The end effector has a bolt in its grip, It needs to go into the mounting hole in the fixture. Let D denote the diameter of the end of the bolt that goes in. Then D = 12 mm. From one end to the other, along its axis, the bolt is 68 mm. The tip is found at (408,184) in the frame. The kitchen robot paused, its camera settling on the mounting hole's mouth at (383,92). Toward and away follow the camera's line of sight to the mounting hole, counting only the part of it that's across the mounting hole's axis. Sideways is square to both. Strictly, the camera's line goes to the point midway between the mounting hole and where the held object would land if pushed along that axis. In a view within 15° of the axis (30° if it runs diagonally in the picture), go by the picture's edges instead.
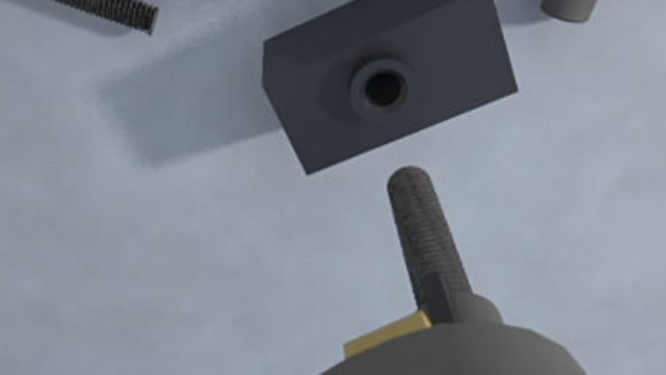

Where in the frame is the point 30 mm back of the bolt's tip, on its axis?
(429,250)

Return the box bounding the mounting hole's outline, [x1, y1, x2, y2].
[365, 74, 402, 109]

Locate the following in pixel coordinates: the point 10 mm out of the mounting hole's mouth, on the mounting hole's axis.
(387,104)

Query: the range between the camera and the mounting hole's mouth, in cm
24.0 cm

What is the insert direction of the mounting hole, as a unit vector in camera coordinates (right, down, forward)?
[0.00, -0.57, 0.82]

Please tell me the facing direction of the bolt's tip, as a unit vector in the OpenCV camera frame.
[0.00, -0.57, 0.82]

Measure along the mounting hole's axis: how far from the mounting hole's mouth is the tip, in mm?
62 mm

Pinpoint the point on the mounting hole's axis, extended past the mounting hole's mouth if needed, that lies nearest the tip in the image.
(414,184)

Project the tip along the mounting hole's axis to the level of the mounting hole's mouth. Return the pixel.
(379,92)

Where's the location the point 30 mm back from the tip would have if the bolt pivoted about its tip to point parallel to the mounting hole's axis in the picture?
(429,250)

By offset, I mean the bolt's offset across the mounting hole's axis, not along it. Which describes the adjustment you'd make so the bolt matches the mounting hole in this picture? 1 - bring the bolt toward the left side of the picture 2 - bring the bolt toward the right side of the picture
2
